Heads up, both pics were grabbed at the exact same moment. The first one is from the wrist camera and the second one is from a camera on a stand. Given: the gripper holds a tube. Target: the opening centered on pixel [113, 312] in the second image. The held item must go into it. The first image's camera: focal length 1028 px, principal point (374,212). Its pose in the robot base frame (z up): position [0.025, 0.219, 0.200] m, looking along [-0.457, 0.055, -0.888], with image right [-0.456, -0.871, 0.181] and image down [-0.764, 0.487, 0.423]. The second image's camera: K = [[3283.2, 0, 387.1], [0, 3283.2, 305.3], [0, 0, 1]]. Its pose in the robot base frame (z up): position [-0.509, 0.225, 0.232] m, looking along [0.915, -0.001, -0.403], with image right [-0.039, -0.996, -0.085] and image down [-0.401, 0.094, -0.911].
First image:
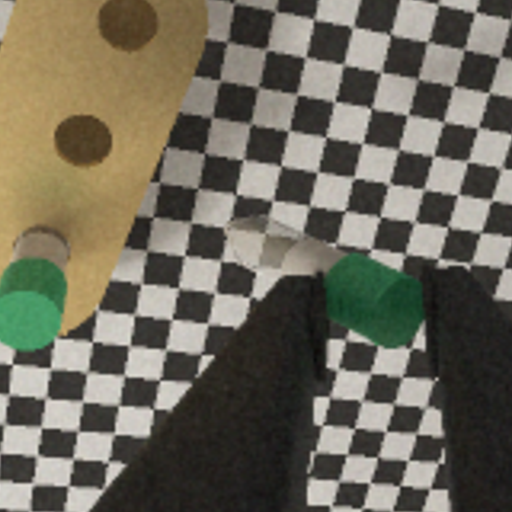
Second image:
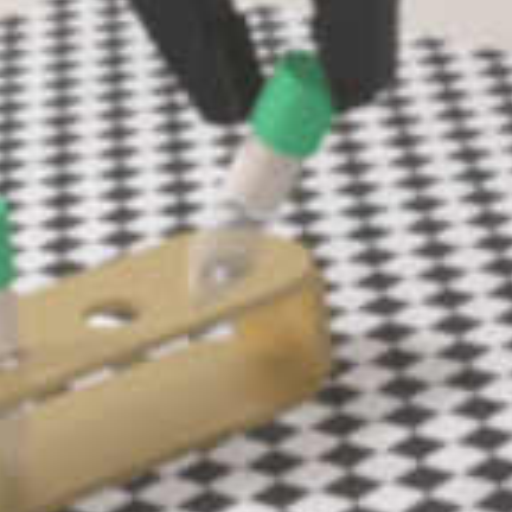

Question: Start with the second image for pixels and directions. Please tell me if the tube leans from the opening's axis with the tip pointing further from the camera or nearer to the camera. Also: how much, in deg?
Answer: Further, 15°
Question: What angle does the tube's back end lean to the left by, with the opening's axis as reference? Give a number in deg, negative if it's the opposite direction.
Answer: -28
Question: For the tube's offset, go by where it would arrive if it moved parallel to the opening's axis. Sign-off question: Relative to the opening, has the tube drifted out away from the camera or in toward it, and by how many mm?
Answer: In toward the camera, 25 mm
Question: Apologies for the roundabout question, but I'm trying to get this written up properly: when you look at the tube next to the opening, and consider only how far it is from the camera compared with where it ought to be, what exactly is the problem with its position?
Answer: It's too close to the camera
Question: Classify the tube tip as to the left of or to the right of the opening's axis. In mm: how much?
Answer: Right, 13 mm
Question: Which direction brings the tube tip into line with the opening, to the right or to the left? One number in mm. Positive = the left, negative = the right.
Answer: +13
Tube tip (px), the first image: (228,227)
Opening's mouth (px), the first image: (83,141)
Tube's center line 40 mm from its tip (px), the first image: (376,301)
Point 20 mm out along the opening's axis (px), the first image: (74,186)
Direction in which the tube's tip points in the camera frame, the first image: [-0.66, -0.27, 0.70]
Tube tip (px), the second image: (196,304)
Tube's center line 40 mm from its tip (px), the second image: (301,100)
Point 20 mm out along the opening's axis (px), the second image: (98,197)
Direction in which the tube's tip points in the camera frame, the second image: [-0.41, 0.75, 0.52]
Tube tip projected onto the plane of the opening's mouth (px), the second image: (203,365)
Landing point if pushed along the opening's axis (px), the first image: (225,203)
